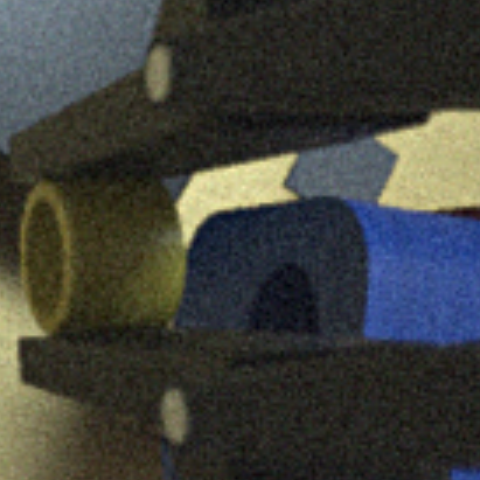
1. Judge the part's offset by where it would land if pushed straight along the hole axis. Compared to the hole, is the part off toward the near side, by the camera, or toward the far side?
Toward the near side, 8.5 mm.
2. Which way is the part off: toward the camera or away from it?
Toward the camera, 8.5 mm.
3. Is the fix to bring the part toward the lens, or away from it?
Away from the lens, 8.5 mm.
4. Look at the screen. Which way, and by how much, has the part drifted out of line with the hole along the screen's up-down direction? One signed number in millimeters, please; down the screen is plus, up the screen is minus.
-8.2 mm
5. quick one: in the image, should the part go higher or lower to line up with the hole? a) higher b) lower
b
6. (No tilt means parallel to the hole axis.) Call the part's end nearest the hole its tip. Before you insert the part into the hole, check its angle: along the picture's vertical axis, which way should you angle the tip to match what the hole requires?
Down
